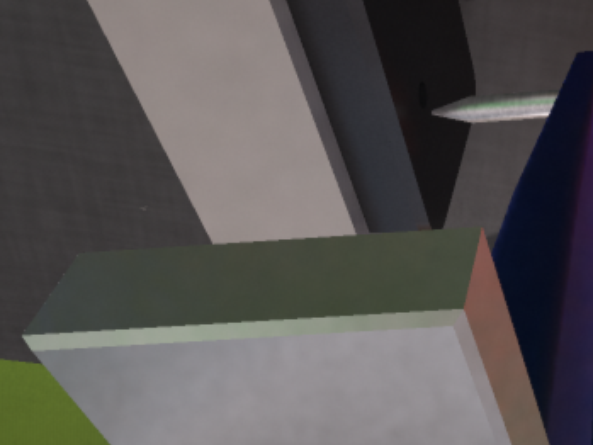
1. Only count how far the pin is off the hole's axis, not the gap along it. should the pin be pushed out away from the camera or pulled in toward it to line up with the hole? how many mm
pushed out away from the camera, 4 mm

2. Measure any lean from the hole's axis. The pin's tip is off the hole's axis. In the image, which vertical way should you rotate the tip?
Up

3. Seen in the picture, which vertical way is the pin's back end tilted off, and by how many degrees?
Up, 2°

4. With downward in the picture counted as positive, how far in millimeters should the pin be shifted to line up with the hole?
-3 mm
